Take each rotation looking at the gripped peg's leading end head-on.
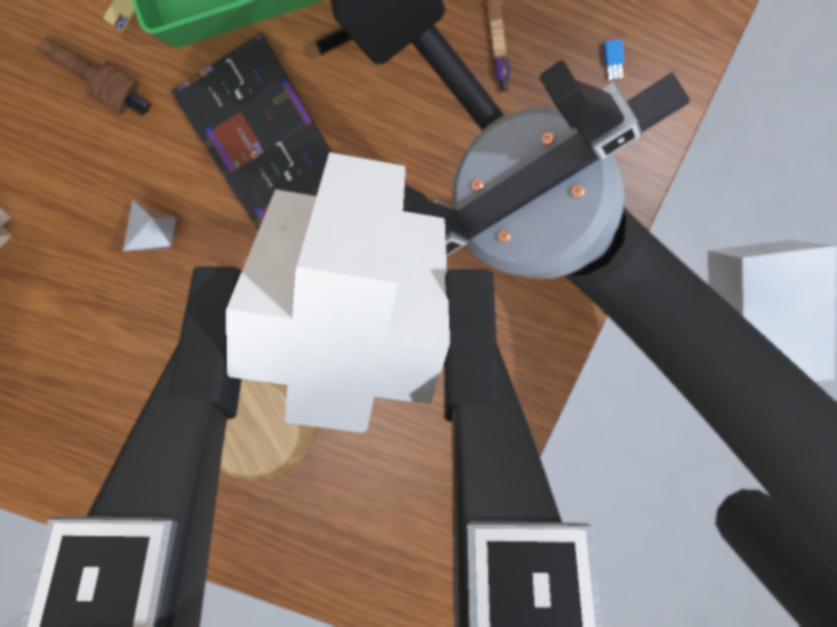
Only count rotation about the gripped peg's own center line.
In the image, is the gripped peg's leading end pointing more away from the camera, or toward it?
Away
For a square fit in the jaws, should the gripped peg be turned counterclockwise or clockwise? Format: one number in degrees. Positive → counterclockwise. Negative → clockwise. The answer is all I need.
-11
